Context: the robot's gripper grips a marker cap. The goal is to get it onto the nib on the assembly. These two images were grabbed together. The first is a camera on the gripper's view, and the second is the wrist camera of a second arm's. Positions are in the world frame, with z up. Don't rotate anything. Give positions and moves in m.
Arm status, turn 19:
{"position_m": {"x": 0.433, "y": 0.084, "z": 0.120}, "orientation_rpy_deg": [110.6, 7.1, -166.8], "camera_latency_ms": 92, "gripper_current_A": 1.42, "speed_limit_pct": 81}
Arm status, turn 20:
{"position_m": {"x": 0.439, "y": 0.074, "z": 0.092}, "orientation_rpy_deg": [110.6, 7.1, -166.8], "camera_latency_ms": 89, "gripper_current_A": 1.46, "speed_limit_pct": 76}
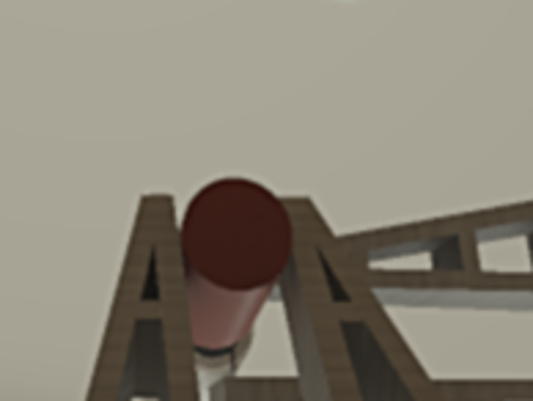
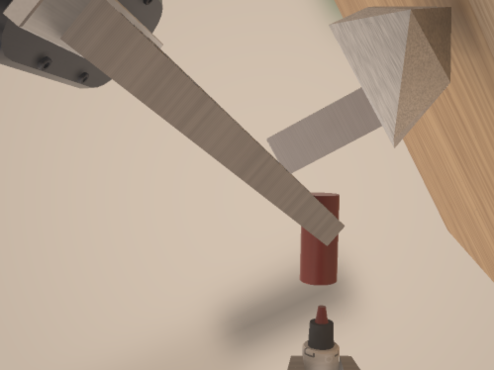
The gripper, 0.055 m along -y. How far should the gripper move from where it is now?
{"x": 0.000, "y": -0.055, "z": 0.000}
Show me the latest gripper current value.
1.46 A
